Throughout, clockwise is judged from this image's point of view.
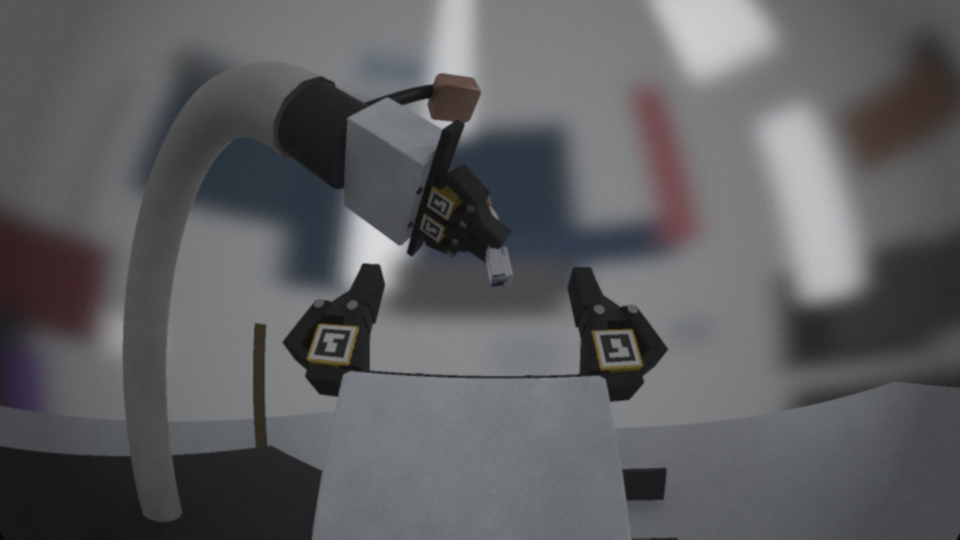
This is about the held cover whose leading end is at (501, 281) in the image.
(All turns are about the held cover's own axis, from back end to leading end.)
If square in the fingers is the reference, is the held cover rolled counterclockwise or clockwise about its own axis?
counterclockwise
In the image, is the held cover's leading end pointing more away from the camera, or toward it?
toward
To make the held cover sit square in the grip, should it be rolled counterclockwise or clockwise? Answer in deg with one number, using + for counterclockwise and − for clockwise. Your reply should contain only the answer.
-17
